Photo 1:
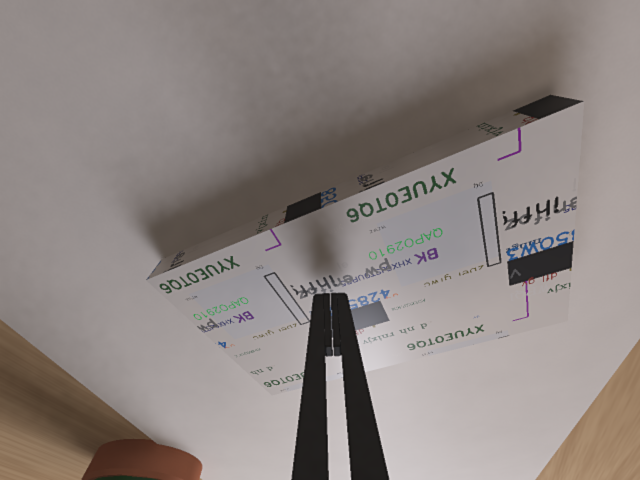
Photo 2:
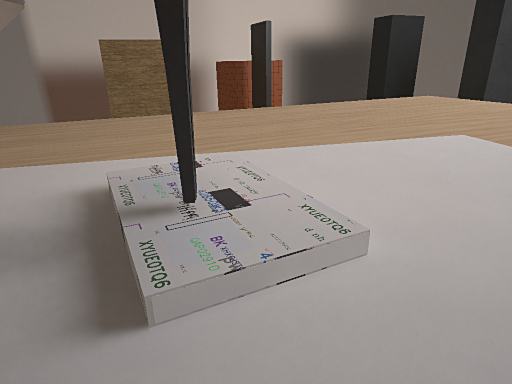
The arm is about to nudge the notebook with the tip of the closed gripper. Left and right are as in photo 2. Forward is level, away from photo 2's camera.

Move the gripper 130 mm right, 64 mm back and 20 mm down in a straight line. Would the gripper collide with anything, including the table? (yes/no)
yes
